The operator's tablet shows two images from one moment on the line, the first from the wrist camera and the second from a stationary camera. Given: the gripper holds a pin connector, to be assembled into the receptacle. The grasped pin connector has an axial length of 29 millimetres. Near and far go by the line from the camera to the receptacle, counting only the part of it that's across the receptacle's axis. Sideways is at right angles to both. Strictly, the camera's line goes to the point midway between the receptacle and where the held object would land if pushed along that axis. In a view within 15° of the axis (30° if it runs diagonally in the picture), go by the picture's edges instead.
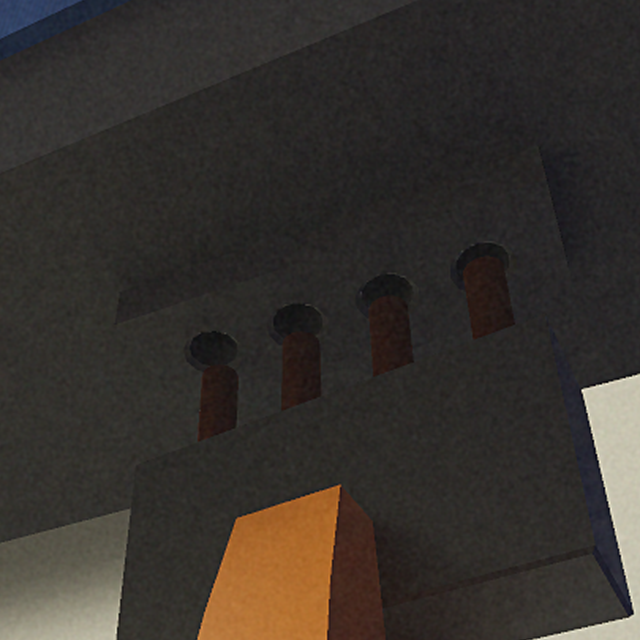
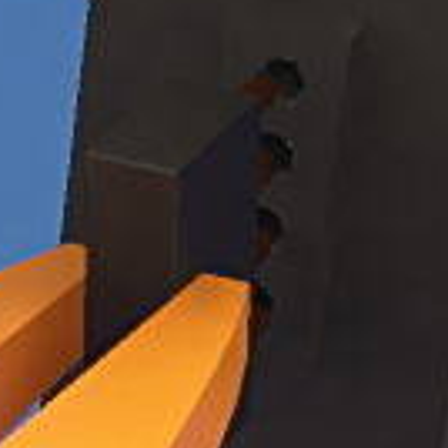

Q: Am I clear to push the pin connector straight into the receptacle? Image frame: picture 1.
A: No. Roll the pin connector 6 deg clockwise, as seen from its tail end. Then push it straight in.
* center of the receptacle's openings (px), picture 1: (342, 312)
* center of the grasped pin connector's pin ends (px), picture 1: (343, 327)
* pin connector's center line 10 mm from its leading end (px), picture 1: (348, 421)
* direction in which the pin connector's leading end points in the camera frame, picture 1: [0.00, -0.82, 0.57]
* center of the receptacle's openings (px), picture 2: (264, 193)
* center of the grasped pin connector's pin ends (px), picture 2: (259, 206)
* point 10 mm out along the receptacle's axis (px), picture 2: (224, 234)
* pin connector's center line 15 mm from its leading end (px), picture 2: (193, 267)
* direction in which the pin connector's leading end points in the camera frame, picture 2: [0.46, -0.33, 0.82]
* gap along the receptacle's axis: 2.3 mm
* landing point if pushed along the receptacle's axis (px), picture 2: (268, 196)
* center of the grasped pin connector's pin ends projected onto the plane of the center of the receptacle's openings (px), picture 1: (343, 308)
